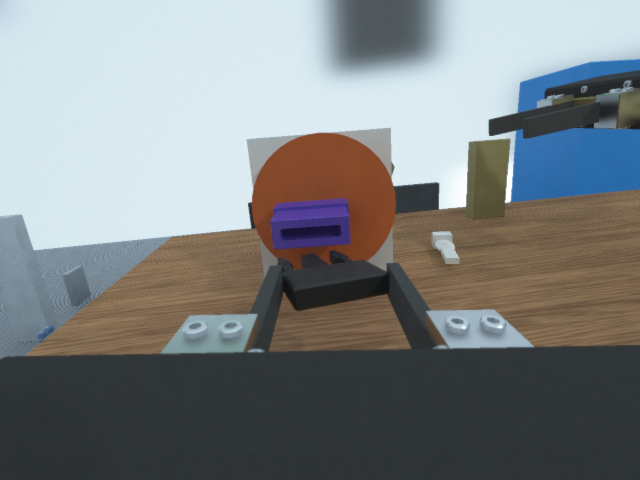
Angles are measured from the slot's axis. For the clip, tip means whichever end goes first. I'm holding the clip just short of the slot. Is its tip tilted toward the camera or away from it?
Away from the camera.
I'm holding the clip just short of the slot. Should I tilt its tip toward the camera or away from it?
Toward the camera.
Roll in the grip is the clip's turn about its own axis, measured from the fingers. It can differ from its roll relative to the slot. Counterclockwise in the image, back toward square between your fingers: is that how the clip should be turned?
No
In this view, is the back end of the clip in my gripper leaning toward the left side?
No
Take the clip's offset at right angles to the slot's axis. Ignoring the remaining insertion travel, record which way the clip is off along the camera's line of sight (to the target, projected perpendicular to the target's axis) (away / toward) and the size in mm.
Away, 7.7 mm
